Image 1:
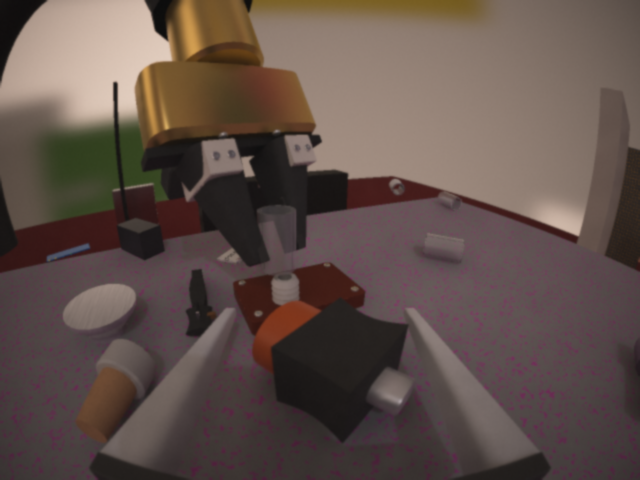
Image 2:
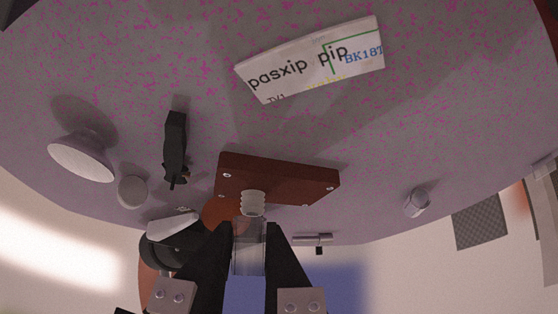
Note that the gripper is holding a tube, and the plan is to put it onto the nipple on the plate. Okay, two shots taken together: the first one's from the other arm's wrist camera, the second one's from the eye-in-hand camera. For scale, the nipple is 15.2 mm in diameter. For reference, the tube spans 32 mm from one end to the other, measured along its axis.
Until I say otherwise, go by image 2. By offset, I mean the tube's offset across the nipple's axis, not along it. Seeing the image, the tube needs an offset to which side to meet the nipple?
The right
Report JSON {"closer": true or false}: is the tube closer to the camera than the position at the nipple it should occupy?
{"closer": true}
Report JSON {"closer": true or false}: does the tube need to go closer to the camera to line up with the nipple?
{"closer": false}
